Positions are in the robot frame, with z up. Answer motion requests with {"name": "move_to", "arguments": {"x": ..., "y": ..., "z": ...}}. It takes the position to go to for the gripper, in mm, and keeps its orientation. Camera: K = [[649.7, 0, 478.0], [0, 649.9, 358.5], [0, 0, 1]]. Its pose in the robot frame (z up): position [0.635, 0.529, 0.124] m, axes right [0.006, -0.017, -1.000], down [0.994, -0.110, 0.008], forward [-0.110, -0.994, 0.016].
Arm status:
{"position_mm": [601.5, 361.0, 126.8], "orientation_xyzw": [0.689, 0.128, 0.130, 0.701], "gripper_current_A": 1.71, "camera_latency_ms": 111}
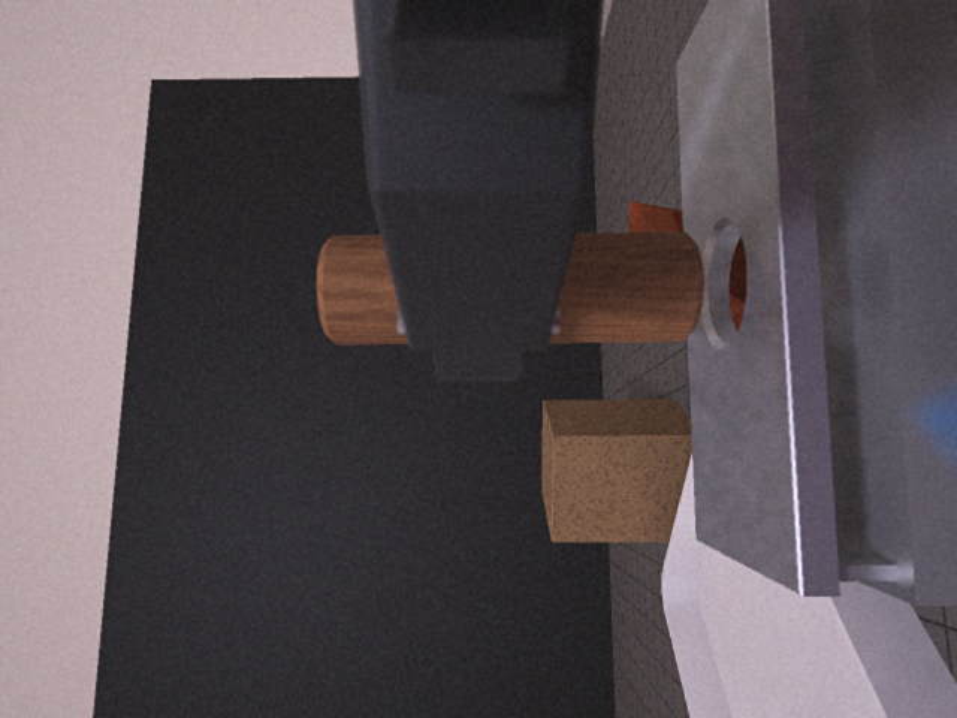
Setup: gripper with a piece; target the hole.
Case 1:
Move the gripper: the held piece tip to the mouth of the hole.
{"name": "move_to", "arguments": {"x": 601.0, "y": 361.0, "z": 118.7}}
